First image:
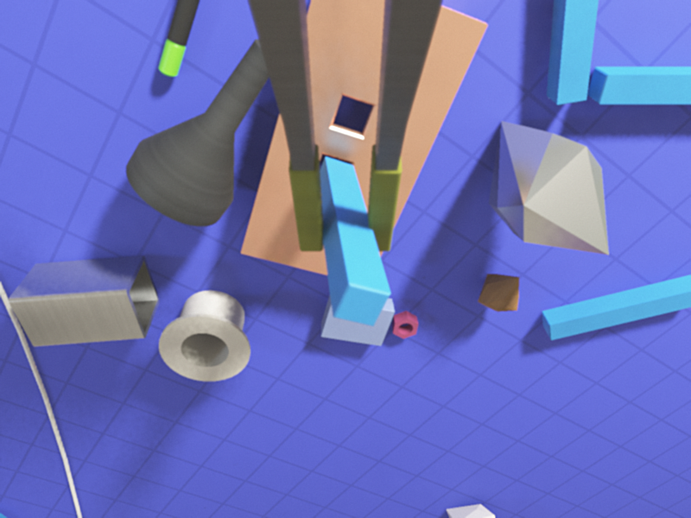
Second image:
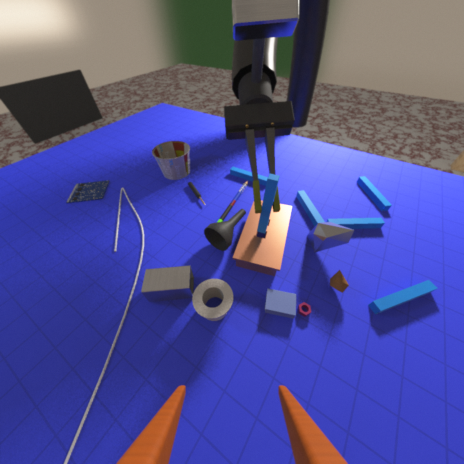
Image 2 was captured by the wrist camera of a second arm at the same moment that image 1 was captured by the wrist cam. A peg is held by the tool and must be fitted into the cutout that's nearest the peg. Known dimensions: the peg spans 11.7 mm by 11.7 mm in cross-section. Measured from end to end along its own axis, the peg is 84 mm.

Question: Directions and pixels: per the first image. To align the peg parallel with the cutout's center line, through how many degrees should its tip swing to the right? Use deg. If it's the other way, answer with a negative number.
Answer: 3

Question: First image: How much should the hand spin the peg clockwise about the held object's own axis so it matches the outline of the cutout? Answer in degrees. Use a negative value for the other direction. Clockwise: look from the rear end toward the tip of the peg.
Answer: -2

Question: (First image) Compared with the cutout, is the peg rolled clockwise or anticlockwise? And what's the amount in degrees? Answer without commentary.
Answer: 2° clockwise

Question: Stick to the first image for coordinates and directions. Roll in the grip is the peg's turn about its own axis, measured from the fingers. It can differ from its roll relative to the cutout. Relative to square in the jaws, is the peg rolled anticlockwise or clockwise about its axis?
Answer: Clockwise

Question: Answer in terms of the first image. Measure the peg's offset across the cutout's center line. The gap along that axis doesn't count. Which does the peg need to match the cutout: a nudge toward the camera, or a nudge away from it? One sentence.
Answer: It needs a nudge away from the camera.

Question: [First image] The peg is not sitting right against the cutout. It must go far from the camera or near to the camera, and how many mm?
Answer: Far from the camera, by 2 mm.
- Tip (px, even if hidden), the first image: [334, 173]
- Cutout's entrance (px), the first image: [332, 172]
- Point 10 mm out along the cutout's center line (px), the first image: [333, 183]
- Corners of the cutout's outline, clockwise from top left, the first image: [322, 154], [352, 163], [342, 190], [312, 182]
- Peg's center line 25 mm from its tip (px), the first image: [340, 202]
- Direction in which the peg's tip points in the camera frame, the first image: [-0.10, -0.56, 0.83]
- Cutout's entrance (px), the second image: [261, 233]
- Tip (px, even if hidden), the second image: [261, 229]
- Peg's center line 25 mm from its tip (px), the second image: [264, 216]
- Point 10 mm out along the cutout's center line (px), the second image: [262, 229]
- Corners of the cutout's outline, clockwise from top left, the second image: [257, 229], [266, 231], [265, 238], [255, 236]
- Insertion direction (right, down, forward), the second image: [0.01, 0.65, 0.76]
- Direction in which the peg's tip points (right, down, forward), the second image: [-0.04, 0.67, 0.74]
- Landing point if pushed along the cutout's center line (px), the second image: [261, 232]
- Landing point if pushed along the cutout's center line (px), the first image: [333, 167]
